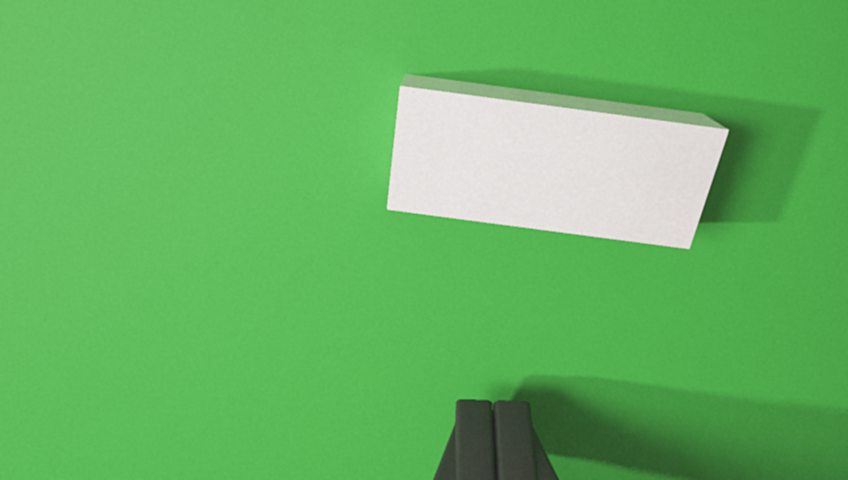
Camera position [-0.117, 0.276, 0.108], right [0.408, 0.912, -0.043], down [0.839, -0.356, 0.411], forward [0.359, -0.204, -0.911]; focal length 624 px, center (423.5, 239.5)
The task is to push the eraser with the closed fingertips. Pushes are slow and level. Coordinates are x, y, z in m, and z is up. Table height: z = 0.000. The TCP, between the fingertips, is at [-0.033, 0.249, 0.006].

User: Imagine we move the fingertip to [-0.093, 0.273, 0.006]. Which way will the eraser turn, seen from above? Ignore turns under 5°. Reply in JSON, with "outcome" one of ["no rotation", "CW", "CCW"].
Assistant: {"outcome": "CW"}
